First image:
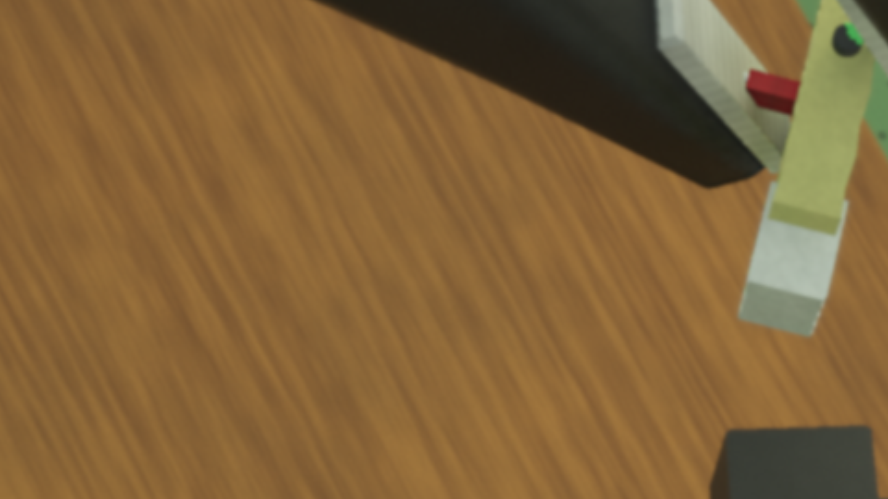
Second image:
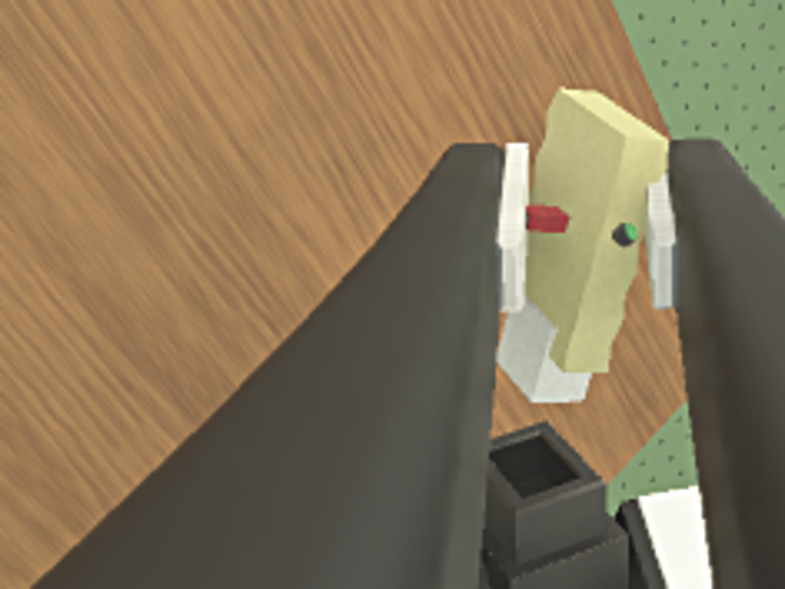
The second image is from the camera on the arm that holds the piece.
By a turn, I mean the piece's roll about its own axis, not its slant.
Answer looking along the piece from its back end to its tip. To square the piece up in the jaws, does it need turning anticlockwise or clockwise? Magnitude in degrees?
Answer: Clockwise, 30 deg
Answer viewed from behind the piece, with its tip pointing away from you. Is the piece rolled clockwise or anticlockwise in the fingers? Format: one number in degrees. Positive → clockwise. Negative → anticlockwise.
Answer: -30
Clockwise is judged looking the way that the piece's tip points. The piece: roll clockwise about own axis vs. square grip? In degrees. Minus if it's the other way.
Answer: -30
